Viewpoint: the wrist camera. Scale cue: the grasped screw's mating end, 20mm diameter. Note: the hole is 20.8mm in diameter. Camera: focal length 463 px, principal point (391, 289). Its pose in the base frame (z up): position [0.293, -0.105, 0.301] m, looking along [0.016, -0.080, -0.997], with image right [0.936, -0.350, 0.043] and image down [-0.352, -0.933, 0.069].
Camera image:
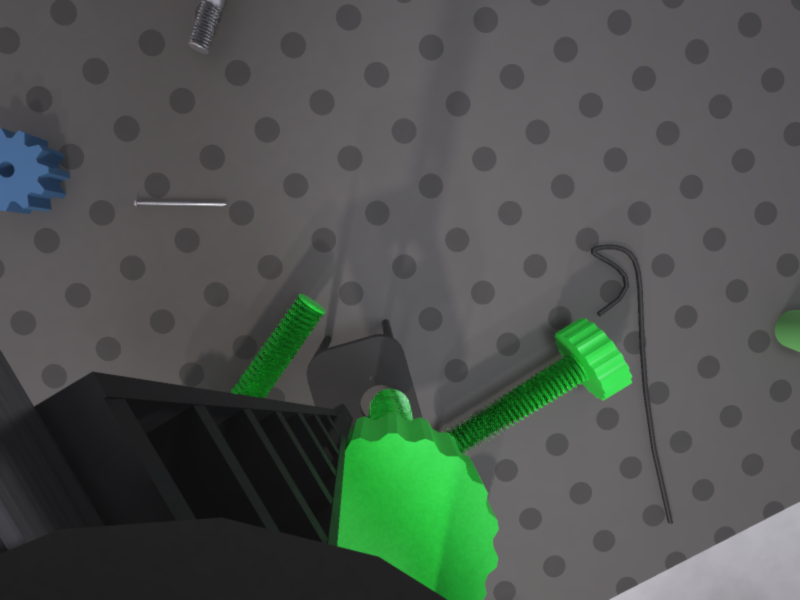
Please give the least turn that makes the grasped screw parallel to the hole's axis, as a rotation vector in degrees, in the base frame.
[5, 0, 0]
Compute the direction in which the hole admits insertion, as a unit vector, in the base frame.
[0.00, 0.00, -1.00]
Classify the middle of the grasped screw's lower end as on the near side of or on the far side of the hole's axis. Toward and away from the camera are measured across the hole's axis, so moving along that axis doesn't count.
near side
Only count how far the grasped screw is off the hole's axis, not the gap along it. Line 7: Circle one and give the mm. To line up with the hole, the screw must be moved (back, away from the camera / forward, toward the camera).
Back, away from the camera, 1 mm
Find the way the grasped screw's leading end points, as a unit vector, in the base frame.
[0.01, -0.09, -1.00]
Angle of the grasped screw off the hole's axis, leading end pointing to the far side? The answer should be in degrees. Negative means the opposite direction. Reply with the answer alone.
5
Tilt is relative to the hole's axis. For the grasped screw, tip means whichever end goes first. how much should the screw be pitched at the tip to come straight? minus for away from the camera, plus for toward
+5°
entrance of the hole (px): (380, 405)
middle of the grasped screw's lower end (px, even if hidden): (390, 408)
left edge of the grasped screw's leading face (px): (371, 410)
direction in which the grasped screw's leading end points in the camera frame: [0.00, 0.01, 1.00]
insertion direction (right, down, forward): [-0.04, -0.07, 1.00]
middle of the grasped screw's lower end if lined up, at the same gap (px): (381, 411)
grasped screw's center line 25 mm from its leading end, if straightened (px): (392, 427)
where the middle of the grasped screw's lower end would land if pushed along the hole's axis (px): (389, 402)
